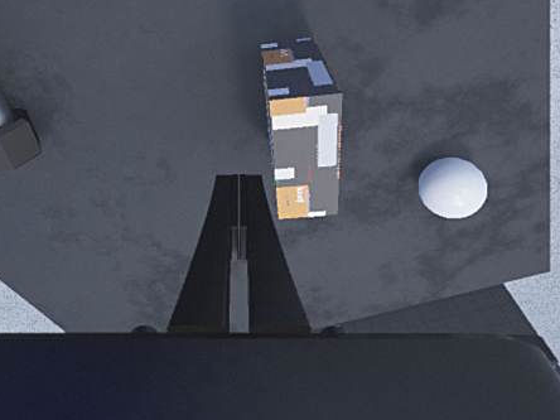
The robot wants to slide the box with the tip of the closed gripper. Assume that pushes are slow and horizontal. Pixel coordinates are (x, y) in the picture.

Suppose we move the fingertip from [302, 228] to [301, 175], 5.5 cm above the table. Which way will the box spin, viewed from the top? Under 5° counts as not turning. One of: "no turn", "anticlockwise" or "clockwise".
no turn

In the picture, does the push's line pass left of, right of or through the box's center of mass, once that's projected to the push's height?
Through it

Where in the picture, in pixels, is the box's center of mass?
[296, 123]

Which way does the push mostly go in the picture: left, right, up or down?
up
